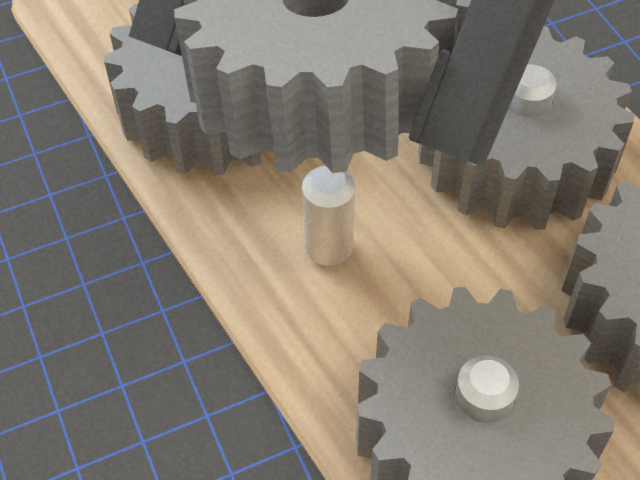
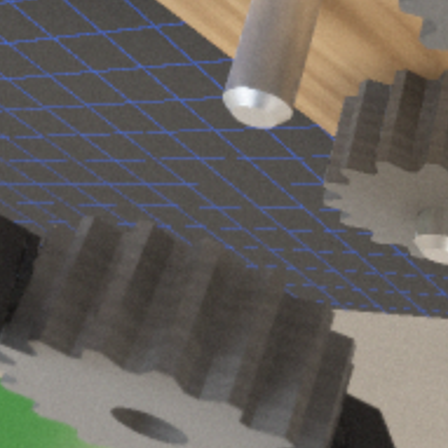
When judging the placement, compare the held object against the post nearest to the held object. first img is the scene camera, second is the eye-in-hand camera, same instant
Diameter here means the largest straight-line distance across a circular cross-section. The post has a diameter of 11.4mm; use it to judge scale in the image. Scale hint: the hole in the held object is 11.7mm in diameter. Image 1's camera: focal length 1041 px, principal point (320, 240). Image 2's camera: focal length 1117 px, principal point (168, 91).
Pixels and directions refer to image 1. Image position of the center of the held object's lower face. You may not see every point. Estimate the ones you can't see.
(321, 82)
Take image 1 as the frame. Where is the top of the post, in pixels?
(328, 180)
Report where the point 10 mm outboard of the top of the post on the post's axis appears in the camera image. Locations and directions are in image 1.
(328, 150)
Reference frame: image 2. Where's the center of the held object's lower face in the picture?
(194, 306)
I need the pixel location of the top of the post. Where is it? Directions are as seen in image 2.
(253, 117)
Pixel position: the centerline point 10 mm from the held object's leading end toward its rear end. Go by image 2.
(171, 368)
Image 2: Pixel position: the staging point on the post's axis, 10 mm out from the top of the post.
(237, 173)
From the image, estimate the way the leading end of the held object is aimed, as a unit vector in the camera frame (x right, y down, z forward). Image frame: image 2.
[0.35, -0.79, 0.51]
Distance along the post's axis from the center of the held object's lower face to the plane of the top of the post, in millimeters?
31.6 mm
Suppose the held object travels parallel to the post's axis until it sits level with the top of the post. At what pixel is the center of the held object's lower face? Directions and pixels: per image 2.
(248, 119)
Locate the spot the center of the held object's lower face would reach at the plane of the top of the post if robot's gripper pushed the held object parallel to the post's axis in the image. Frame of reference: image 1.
(323, 185)
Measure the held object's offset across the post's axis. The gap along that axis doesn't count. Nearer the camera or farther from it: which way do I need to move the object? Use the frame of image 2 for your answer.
Nearer the camera.
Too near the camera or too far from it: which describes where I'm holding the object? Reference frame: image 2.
Too far from it.
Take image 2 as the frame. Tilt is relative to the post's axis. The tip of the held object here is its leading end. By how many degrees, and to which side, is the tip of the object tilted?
4° to the right
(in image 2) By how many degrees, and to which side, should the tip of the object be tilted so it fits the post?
4° to the left
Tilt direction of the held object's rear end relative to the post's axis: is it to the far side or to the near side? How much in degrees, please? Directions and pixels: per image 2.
7 degrees to the near side
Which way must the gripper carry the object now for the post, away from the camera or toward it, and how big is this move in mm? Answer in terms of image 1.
Away from the camera, 1.4 mm.
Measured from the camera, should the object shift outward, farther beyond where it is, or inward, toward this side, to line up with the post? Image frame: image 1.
Outward
